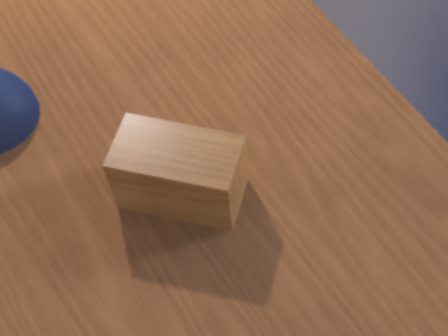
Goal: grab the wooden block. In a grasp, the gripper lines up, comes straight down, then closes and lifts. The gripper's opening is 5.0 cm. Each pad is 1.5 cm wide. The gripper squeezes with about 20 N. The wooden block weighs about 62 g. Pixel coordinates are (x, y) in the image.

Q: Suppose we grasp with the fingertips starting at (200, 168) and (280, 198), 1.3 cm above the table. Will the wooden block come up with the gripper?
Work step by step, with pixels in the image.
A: Way in: a finger hits the wooden block at (181, 144).
Answer: No
